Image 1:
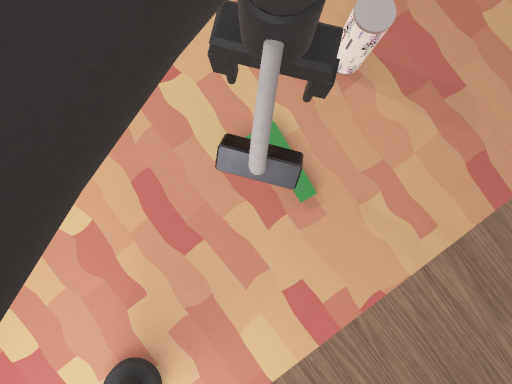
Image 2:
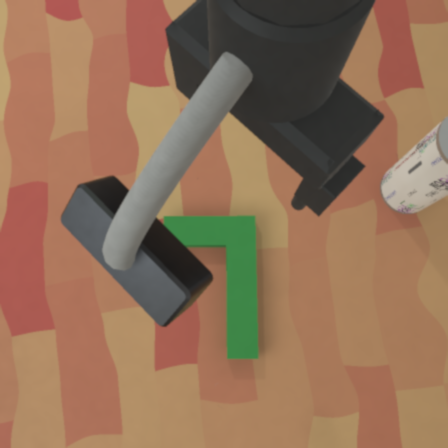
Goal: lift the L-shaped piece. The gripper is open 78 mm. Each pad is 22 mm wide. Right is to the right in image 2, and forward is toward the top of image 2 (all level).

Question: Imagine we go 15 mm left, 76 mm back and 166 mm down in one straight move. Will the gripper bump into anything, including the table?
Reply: Yes
